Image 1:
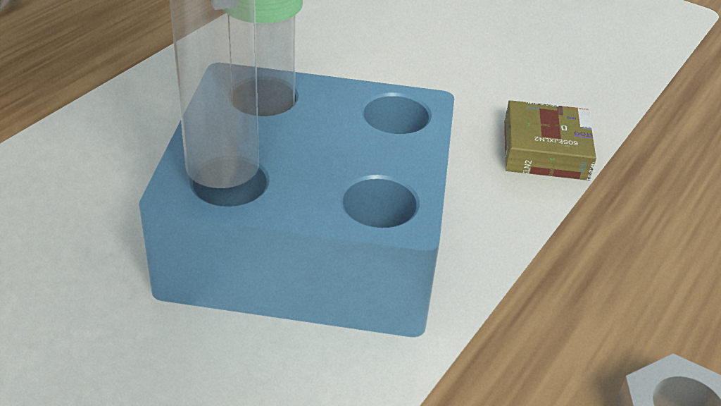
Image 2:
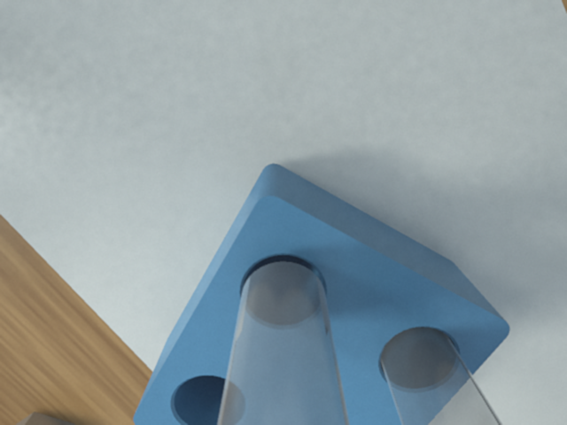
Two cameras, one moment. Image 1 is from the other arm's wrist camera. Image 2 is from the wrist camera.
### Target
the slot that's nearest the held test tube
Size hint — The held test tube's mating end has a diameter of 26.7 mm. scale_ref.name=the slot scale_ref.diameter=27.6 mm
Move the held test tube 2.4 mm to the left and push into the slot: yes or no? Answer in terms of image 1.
No. That move goes the wrong way. Move the held test tube 2.4 mm to the right. Then push it straight in.
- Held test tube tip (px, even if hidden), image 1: (222, 166)
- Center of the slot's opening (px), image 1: (229, 180)
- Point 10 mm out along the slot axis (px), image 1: (228, 159)
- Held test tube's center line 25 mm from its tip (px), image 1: (219, 111)
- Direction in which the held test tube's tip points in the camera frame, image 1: [-0.06, 0.75, 0.65]
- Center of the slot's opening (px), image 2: (283, 292)
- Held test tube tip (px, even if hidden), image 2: (283, 297)
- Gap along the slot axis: 7.0 mm
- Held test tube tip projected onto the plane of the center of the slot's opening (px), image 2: (283, 286)
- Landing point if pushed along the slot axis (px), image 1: (223, 181)
